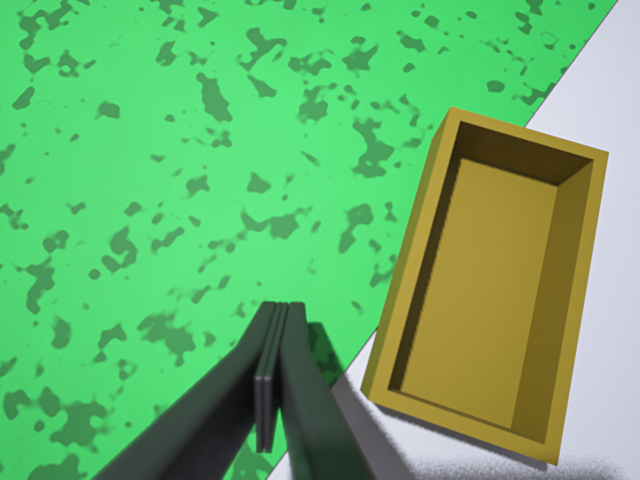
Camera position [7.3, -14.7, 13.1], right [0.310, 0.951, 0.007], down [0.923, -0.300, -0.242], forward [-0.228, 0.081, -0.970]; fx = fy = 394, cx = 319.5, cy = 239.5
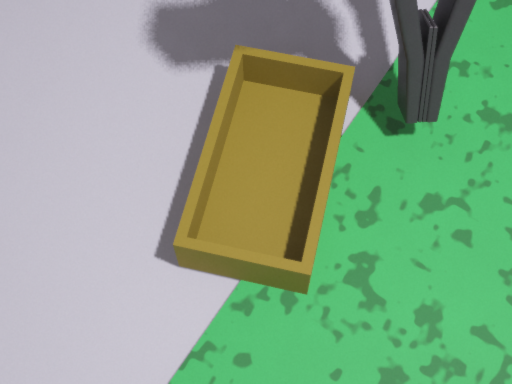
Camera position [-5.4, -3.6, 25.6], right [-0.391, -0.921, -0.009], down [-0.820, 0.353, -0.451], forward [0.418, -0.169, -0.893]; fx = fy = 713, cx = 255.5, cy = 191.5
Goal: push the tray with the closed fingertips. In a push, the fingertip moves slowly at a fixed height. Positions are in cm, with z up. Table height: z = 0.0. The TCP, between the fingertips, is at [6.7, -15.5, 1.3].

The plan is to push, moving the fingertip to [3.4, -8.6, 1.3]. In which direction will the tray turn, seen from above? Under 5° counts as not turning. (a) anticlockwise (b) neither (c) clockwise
c
